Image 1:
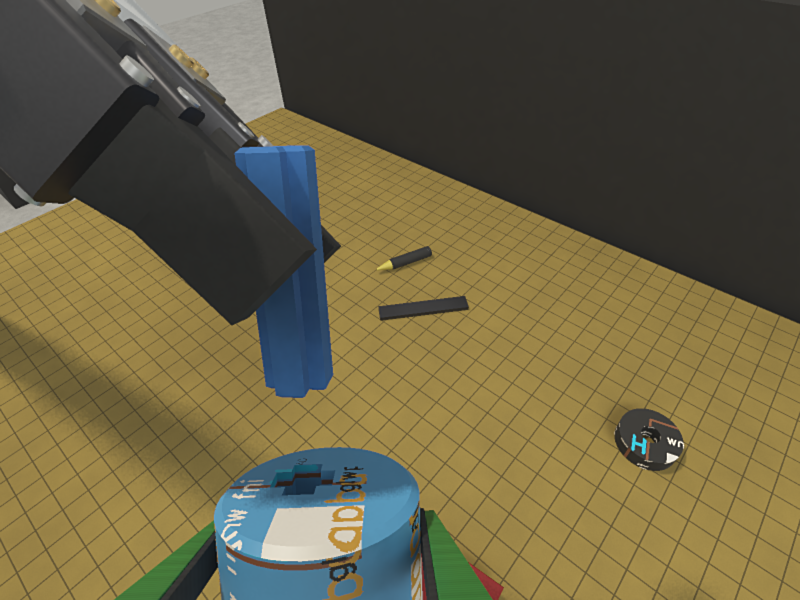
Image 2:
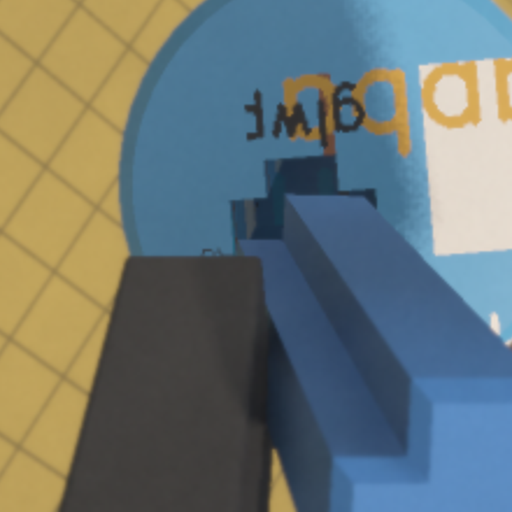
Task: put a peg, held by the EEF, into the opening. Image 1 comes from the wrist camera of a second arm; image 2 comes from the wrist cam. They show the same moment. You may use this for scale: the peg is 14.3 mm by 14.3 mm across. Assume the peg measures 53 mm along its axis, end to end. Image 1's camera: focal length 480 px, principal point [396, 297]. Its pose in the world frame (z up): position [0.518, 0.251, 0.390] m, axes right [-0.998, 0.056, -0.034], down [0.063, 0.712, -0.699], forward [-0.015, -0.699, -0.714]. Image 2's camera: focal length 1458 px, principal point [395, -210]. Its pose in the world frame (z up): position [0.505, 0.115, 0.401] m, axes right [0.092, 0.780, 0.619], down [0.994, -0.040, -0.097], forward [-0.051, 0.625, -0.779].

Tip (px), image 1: [300, 384]
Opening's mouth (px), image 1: [303, 478]
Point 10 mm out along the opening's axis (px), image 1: [301, 440]
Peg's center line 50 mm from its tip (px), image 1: [276, 164]
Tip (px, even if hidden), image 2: [317, 278]
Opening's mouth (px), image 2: [305, 231]
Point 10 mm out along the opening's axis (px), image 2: [299, 254]
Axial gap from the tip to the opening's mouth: 25 mm
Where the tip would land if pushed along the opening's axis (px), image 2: [330, 216]
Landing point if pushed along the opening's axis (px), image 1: [306, 484]

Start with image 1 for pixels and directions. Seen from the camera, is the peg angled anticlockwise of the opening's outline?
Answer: No

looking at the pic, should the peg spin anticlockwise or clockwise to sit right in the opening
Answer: anticlockwise

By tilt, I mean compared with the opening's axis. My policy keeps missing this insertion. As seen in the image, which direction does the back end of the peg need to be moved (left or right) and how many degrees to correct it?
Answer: Right, 2.4 degrees

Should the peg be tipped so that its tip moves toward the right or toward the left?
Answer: Its tip should move toward the left.

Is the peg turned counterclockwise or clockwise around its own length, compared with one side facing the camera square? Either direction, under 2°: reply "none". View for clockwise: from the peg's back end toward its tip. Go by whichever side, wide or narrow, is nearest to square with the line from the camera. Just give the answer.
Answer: Clockwise

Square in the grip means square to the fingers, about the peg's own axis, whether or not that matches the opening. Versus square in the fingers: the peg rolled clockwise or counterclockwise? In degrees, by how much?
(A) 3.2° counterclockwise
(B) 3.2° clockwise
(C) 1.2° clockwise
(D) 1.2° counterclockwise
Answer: B

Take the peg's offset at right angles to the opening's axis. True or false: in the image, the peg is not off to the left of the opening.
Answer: True

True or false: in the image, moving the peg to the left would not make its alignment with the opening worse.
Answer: True

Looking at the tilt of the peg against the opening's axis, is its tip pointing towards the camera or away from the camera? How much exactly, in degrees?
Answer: Away, 11.1°

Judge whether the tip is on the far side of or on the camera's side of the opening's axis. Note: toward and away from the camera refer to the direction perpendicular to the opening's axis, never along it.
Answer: Camera's side

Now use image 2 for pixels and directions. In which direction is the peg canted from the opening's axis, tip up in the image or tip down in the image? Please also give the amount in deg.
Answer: Down, 0.8°

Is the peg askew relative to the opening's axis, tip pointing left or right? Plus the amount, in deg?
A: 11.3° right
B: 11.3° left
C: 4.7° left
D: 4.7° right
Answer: B

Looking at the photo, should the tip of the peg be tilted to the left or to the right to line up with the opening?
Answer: To the right.
